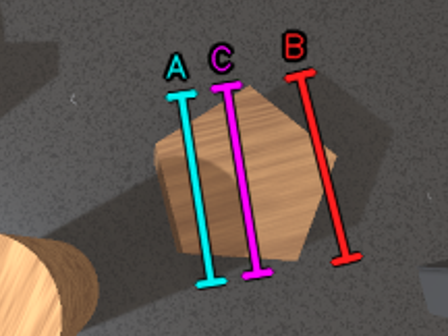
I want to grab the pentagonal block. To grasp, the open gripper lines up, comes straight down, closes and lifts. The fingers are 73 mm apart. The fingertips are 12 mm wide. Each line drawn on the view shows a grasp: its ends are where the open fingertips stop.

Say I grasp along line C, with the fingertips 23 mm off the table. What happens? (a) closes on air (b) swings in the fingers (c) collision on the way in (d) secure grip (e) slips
d
